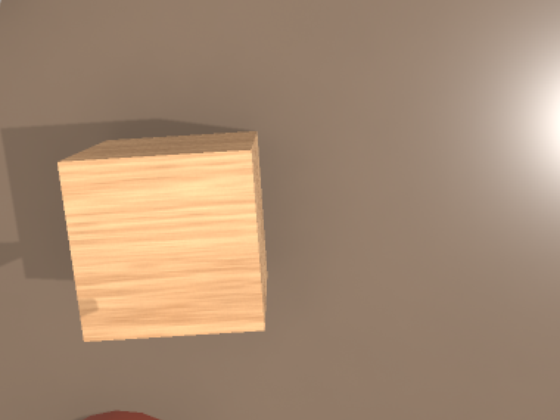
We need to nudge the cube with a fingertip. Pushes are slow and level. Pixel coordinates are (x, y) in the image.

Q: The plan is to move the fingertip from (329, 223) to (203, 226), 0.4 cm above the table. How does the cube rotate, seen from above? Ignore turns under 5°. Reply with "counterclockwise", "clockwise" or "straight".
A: clockwise
